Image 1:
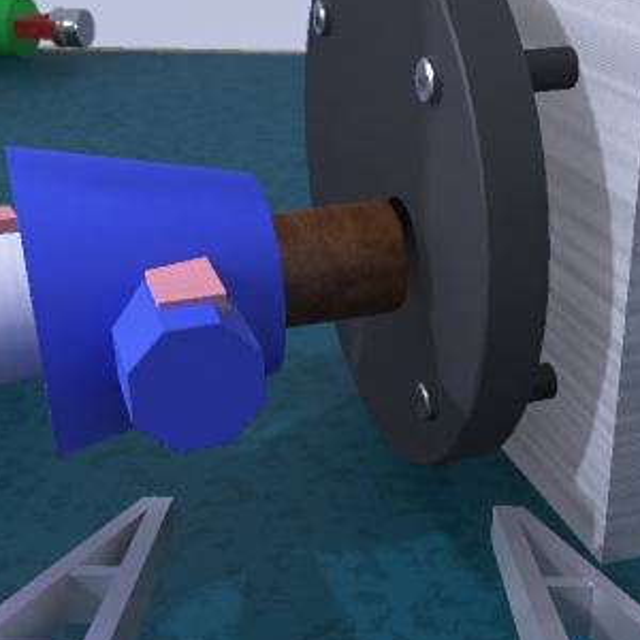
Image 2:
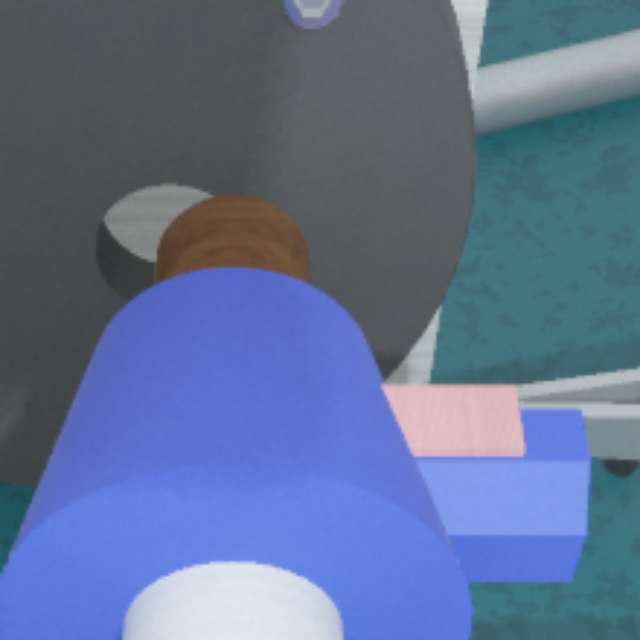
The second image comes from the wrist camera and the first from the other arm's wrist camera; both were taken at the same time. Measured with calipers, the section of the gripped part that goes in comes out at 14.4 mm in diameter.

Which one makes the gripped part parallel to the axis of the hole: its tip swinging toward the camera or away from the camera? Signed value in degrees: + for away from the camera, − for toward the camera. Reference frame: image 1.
0

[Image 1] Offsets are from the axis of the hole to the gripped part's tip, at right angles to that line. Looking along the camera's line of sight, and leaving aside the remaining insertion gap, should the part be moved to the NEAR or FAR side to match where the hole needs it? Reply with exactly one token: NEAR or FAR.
FAR
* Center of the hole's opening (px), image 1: (399, 252)
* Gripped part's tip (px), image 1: (389, 256)
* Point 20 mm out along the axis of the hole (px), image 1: (254, 271)
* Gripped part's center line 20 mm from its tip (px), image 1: (237, 276)
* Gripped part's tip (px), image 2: (232, 258)
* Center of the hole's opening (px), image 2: (172, 253)
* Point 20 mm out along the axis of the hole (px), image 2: (167, 398)
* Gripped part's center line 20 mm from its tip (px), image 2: (232, 408)
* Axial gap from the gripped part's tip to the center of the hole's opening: 0.34 cm
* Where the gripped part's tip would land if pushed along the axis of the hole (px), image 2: (232, 235)
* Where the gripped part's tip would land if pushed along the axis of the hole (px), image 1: (414, 252)

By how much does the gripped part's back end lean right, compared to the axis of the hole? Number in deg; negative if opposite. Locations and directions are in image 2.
0
